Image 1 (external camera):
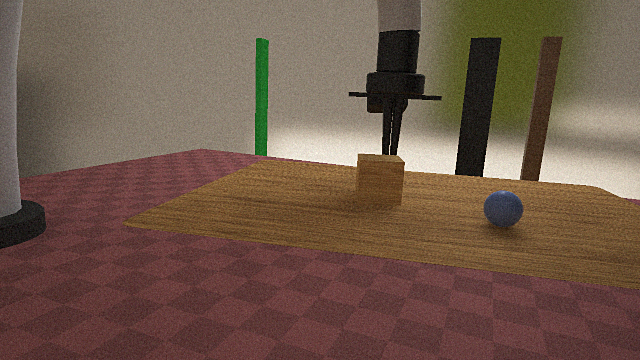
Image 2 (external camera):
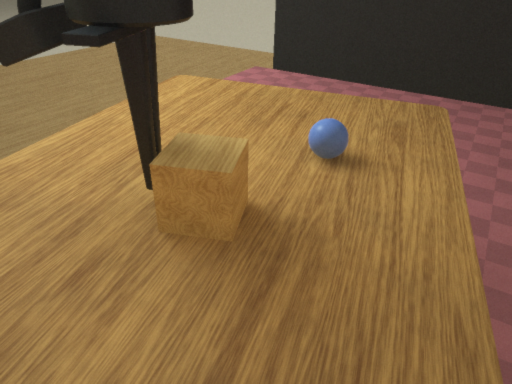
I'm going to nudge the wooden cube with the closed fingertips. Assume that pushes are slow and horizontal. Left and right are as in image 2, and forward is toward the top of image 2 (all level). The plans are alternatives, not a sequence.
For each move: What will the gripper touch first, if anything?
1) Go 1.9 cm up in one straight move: Nothing
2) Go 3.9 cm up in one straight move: Nothing
